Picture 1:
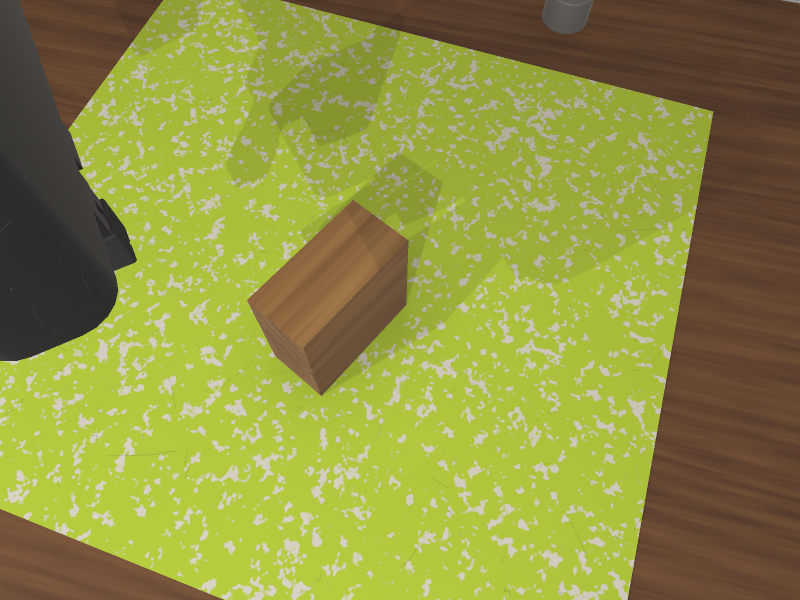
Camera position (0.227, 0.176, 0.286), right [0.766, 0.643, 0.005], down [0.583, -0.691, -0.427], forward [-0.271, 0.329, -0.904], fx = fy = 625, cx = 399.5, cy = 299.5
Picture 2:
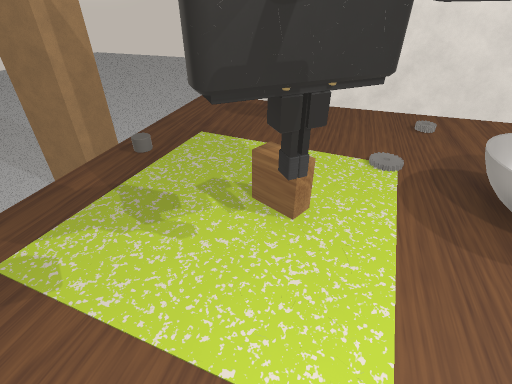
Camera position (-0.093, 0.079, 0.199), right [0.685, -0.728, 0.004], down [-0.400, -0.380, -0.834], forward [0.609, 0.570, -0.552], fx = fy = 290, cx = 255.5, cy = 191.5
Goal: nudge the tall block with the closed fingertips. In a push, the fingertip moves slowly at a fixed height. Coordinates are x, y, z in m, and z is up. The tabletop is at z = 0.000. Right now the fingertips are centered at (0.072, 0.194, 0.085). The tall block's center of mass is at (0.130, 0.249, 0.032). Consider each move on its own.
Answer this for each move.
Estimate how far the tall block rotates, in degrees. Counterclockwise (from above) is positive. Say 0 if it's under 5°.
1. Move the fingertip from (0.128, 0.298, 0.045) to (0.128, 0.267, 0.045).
0
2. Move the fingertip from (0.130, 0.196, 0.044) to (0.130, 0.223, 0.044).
0
